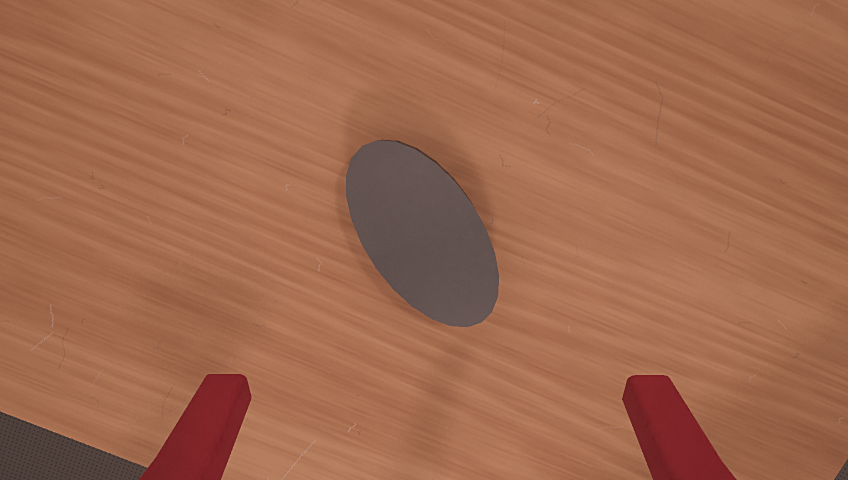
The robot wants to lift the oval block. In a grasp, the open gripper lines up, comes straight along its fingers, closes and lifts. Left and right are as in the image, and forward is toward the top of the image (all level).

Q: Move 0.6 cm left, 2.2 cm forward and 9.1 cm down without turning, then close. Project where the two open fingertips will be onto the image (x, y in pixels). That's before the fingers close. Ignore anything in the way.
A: (307, 229) and (531, 228)

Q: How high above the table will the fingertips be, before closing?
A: 1.1 cm

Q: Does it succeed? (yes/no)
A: yes

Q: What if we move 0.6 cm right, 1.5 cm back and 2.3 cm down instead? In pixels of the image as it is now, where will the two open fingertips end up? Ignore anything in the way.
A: (301, 399) and (614, 400)

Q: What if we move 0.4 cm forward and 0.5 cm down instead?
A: (255, 365) and (618, 366)

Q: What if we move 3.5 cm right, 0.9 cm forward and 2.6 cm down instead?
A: (403, 316) and (721, 317)

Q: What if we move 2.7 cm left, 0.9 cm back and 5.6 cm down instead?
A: (229, 337) and (487, 337)

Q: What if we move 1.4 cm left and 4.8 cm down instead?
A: (255, 319) and (528, 319)

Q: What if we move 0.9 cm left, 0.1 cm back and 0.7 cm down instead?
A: (225, 379) and (579, 381)

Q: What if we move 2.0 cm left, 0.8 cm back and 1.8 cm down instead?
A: (199, 384) and (523, 385)

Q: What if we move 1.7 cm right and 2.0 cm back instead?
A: (323, 462) and (689, 465)
